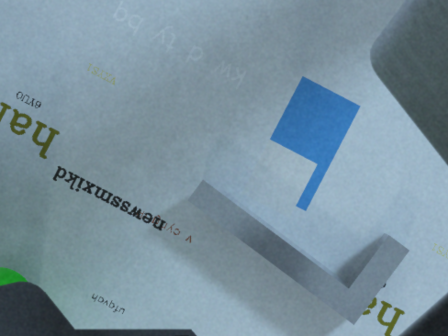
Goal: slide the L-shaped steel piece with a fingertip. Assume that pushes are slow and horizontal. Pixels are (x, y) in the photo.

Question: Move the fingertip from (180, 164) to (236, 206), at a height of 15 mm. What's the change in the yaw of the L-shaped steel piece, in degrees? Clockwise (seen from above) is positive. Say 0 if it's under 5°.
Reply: 0

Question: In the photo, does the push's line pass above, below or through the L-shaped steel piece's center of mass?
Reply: Through it
